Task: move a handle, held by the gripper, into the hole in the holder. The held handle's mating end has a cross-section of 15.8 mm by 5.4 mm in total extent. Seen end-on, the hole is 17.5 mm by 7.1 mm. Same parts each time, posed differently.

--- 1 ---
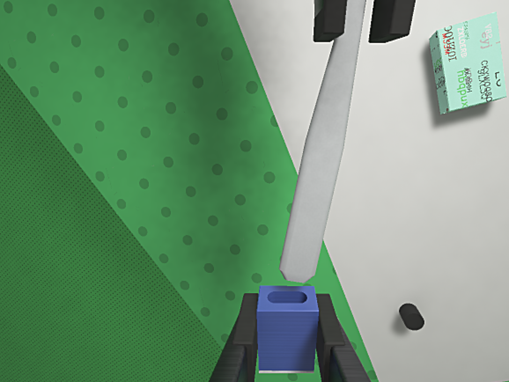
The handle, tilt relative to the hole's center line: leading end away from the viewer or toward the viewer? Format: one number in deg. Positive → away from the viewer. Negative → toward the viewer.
-14
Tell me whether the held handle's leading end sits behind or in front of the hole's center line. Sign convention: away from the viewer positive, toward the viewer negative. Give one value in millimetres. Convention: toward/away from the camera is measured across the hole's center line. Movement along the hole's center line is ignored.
0.8
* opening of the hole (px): [287, 297]

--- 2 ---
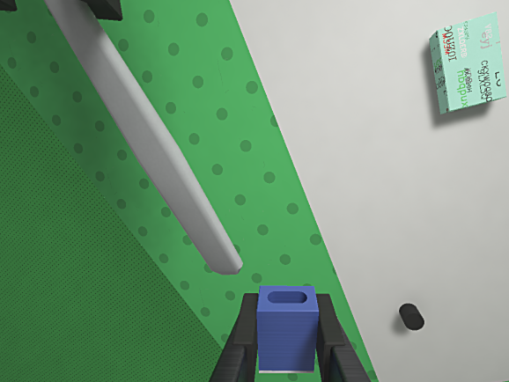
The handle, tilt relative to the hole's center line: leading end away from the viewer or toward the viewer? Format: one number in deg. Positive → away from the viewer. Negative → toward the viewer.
10
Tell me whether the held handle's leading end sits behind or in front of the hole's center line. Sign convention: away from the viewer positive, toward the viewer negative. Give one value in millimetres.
7.5
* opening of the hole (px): [287, 297]

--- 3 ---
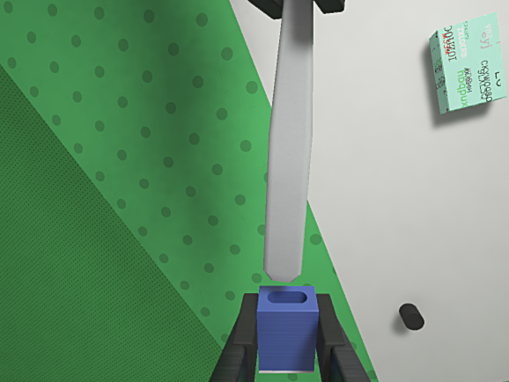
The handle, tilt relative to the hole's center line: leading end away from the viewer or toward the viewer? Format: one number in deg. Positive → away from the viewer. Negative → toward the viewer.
-7
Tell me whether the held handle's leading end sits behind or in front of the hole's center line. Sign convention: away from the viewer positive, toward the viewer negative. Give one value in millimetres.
-1.9
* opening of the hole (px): [287, 297]

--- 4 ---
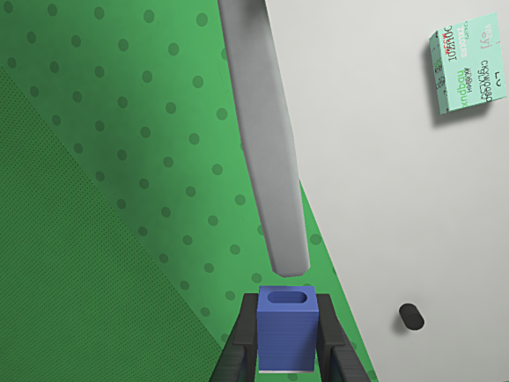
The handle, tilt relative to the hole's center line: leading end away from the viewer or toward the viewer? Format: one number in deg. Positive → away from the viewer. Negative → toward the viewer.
11
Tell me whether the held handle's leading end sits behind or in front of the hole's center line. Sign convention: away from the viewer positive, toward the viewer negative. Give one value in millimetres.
-0.3
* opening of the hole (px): [287, 297]

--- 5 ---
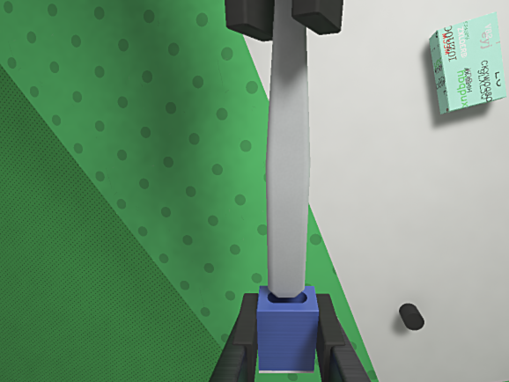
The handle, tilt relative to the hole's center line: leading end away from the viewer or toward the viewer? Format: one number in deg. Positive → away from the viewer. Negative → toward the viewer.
0
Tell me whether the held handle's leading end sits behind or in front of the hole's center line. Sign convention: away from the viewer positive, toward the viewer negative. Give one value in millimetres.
0.0
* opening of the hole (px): [287, 297]

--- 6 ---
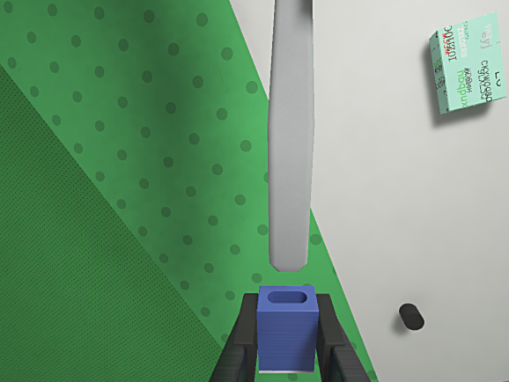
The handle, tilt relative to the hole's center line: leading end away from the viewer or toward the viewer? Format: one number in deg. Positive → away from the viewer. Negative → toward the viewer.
0
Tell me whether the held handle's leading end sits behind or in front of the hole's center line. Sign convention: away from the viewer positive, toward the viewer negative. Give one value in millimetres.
0.0
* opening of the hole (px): [287, 297]

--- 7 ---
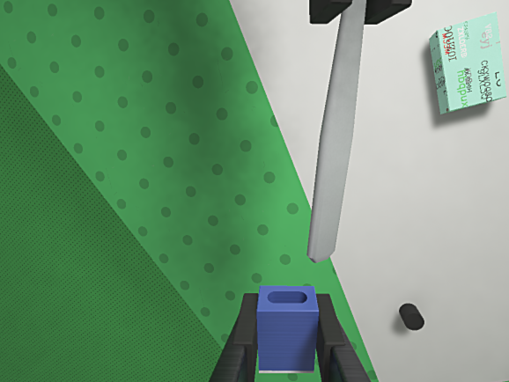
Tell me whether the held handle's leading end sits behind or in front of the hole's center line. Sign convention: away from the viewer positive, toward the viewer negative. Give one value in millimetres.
17.0
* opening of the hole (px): [287, 297]

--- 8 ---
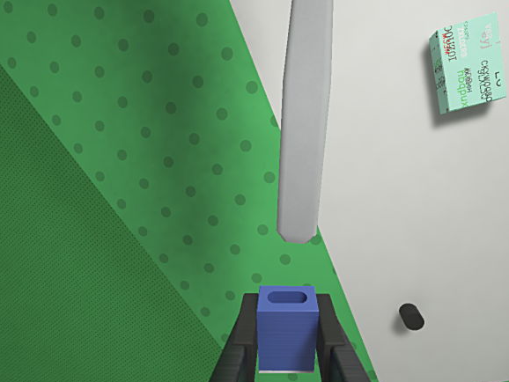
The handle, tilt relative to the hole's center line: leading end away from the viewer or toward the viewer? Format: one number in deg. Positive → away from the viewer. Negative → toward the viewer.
-4
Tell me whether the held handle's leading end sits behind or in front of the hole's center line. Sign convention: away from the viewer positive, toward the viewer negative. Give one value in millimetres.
0.2
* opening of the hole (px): [287, 297]
